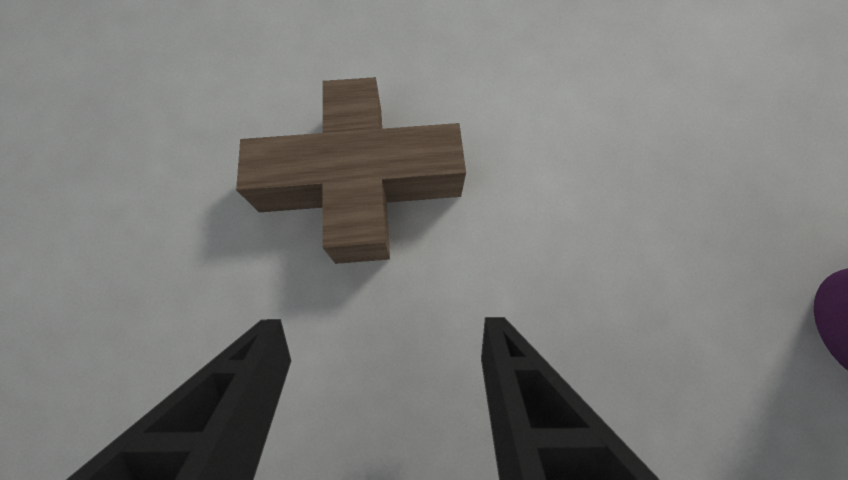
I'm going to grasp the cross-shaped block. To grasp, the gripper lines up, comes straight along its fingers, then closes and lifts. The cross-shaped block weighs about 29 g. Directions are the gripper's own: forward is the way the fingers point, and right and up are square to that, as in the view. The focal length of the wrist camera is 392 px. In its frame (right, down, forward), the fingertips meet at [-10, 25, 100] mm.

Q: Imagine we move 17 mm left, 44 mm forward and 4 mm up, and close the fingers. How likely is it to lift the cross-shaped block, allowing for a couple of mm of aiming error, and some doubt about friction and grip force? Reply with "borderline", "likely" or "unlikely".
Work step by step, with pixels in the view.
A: Open fingertips: [272, 239] and [417, 238]
Their height above the table: 11 mm
Way in: clear.
The fingers overlap it by 10 mm from their tips.
Width at the pads: 19 mm
Once gripped, the pads press on it head-on.
Weight: about 29 g
Center of mass: [355, 169]
The pads can hold that.
Answer: likely
